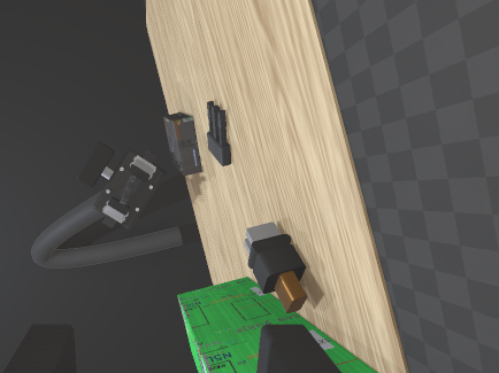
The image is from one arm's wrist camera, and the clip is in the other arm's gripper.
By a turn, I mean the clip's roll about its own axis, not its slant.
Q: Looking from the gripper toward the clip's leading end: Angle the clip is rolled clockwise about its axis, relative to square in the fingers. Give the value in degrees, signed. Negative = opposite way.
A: 11

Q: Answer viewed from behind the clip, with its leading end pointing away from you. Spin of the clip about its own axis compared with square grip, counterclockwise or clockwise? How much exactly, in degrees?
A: Clockwise, 11°

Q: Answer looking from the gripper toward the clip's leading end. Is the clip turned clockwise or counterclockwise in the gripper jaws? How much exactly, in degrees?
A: Clockwise, 11°
